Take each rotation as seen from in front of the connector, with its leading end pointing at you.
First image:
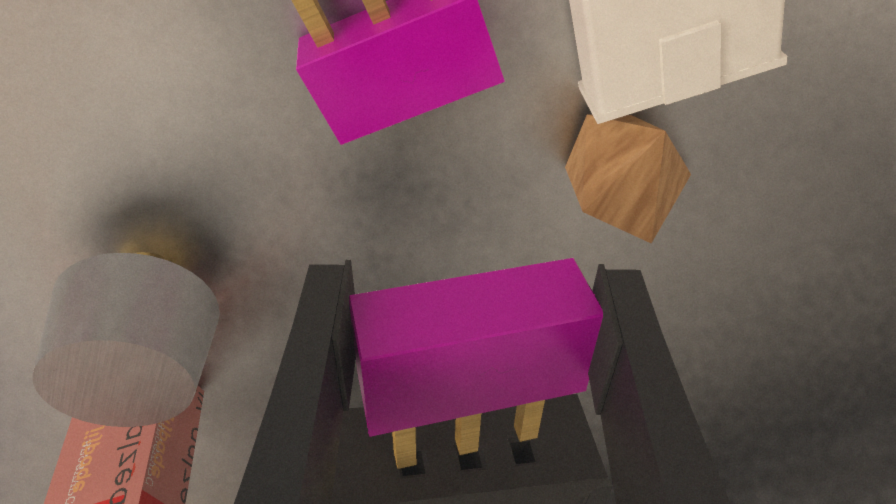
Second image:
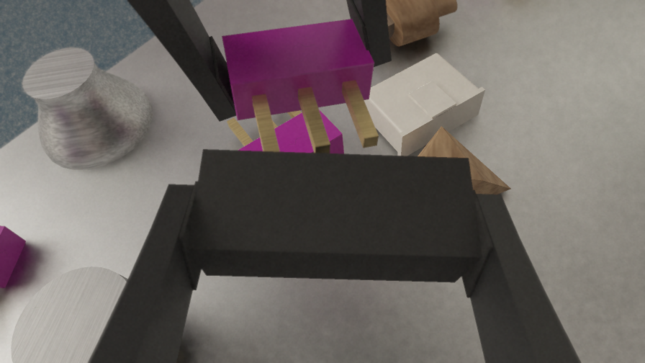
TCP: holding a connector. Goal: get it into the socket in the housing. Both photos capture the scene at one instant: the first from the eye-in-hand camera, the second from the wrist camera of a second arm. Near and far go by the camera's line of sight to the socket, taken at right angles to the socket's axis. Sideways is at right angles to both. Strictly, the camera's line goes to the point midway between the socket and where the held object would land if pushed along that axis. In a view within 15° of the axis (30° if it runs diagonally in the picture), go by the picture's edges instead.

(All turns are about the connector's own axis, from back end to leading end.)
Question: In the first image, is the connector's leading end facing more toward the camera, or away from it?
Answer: Away
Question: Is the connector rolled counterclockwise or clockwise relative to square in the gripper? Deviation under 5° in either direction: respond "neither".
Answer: Clockwise
